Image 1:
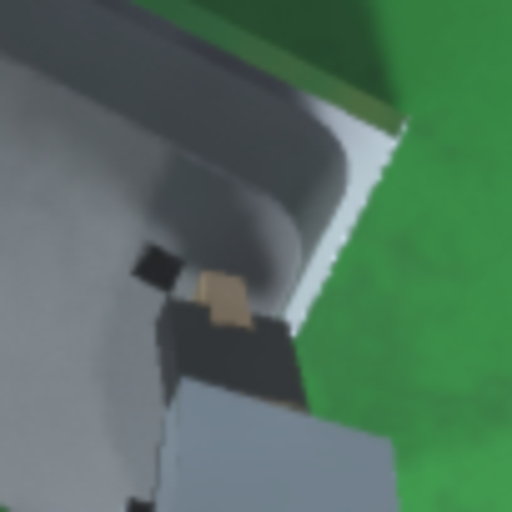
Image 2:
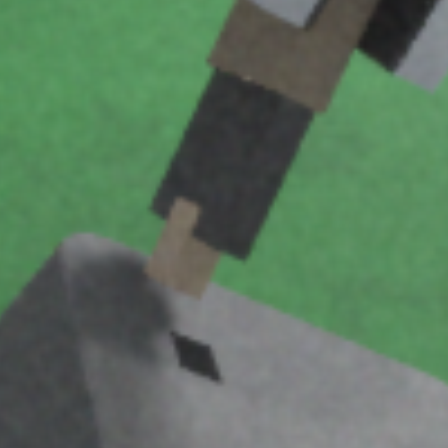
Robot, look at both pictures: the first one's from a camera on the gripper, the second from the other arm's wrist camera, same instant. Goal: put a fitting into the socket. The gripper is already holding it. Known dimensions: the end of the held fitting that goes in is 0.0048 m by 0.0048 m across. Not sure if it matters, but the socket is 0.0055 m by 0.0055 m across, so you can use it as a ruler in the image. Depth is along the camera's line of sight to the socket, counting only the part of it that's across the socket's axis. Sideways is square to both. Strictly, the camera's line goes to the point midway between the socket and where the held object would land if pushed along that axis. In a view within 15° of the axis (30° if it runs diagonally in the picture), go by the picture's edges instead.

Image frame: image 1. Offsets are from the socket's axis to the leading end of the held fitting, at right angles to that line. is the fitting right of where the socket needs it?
yes
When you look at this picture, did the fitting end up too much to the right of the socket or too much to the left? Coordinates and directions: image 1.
right
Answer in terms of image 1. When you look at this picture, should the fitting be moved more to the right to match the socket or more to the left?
left
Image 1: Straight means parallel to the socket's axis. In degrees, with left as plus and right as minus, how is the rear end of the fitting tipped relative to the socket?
-27°
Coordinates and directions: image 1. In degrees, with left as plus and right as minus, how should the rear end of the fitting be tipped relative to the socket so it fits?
+27°
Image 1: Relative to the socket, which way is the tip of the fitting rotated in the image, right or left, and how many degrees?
Left, 27 degrees
